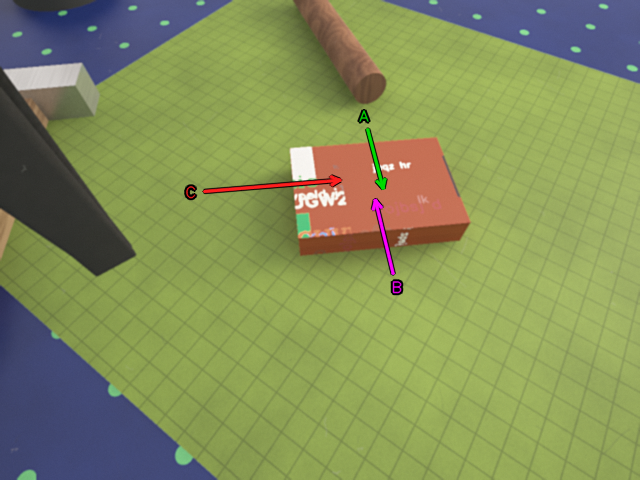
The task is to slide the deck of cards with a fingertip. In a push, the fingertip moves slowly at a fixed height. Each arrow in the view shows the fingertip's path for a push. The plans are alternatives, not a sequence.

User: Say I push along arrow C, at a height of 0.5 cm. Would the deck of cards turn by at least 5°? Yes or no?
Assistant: Yes

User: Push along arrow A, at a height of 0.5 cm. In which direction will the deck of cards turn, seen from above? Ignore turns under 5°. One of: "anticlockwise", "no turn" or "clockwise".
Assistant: clockwise
